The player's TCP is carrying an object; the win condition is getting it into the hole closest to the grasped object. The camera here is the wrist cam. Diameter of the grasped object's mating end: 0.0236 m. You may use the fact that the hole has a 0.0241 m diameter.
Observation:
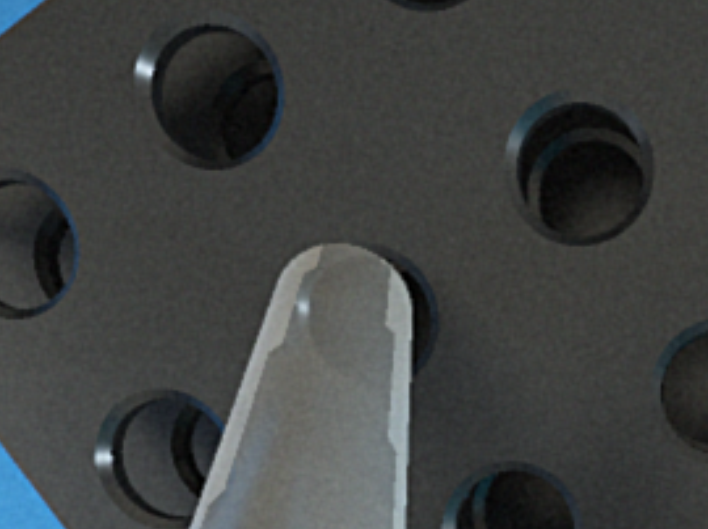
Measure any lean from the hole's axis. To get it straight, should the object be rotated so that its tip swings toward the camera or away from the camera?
Toward the camera
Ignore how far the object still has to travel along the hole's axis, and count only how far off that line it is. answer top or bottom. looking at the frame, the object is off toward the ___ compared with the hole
top
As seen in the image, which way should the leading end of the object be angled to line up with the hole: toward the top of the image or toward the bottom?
bottom
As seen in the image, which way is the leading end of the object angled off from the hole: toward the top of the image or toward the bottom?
top
